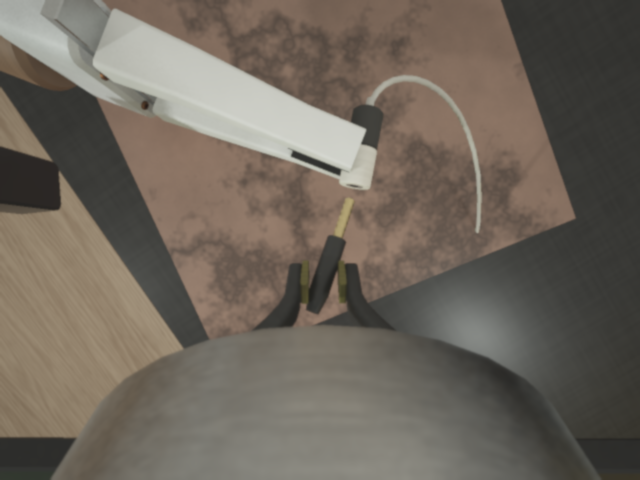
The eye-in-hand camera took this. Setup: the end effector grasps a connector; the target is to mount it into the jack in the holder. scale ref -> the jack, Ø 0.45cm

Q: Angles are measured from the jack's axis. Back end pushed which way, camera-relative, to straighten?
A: Away from the camera.
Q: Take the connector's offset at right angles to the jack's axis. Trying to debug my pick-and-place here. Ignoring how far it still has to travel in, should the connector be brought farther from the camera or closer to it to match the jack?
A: Farther
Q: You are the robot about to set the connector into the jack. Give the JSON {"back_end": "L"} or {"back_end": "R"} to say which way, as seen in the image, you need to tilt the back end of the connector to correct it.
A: {"back_end": "R"}
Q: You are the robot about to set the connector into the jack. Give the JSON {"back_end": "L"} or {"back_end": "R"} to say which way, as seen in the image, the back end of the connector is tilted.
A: {"back_end": "L"}
